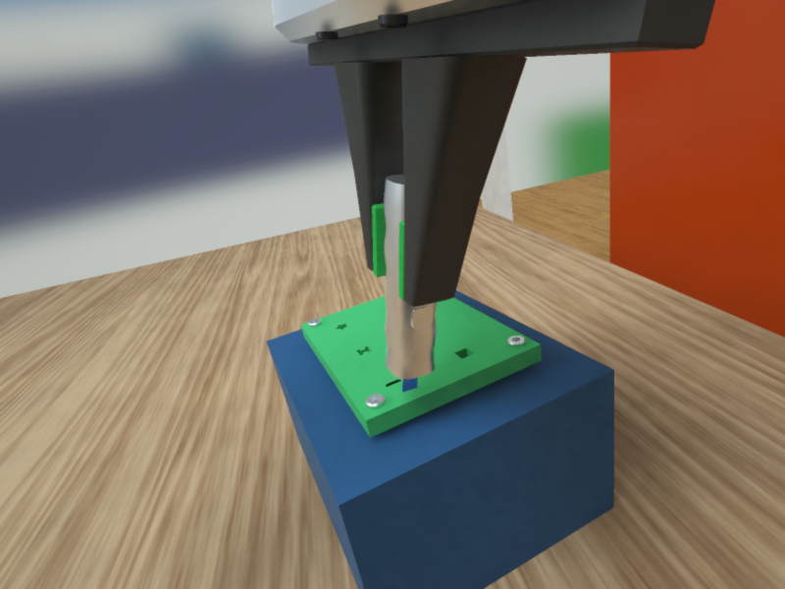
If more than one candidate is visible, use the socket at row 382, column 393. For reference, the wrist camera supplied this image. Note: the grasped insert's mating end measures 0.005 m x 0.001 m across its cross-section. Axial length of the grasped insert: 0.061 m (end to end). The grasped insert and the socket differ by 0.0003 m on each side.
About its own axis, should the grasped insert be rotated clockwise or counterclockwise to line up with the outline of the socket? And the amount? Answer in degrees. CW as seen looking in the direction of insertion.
Can't tell exactly from this view: somewhere between 15° clockwise and 13° counterclockwise. I'd look again from closer, or from another side.
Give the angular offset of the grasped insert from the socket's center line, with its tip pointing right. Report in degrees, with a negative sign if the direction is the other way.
-10
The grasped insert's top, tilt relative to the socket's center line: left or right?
Right
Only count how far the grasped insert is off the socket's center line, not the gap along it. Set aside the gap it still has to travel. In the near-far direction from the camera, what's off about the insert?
It's too near the camera.
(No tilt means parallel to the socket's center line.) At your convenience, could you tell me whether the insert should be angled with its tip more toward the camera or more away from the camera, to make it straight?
Toward
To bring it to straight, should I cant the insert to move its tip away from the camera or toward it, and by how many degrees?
Tip toward the camera, 5°
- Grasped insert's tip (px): x=409, y=389
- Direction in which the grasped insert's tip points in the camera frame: [0.00, 0.90, 0.44]
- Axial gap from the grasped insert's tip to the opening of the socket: 4.6 mm
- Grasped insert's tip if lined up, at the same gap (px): x=390, y=370
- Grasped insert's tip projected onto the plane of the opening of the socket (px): x=411, y=402
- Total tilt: 11°
